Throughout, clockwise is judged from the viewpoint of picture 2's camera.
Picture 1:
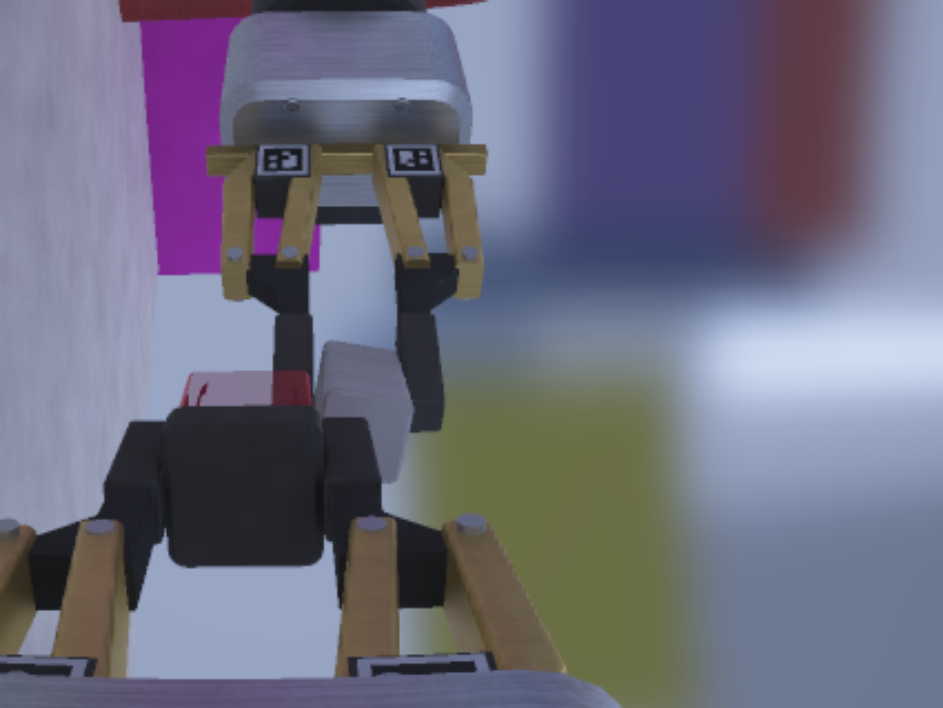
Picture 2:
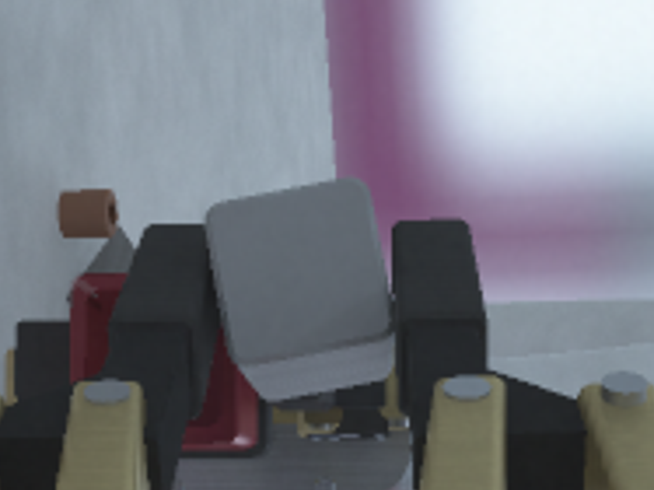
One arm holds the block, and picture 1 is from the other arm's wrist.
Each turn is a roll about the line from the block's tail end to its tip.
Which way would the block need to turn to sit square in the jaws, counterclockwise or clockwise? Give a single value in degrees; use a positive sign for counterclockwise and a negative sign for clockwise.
-10
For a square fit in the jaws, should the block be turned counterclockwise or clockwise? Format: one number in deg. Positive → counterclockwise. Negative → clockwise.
-10
